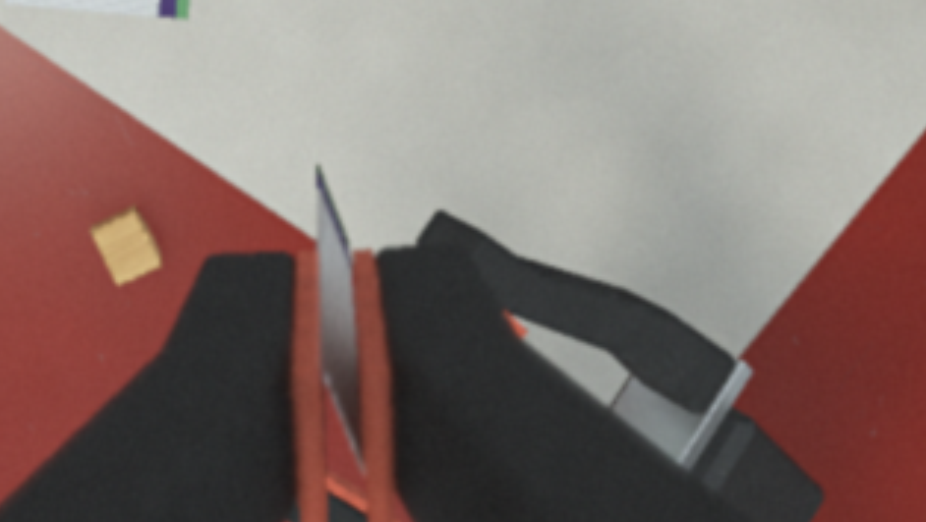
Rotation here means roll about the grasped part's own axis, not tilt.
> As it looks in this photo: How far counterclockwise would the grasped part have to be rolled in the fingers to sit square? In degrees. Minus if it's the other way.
-18
